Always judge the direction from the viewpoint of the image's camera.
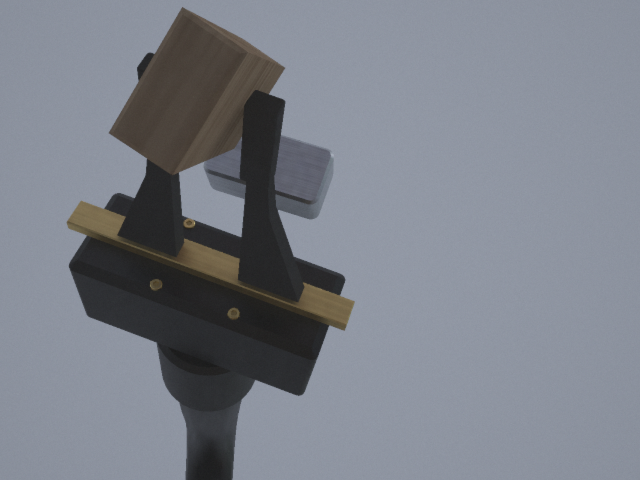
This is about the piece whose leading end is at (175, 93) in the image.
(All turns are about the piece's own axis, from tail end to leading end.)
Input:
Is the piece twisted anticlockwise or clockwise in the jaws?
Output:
clockwise
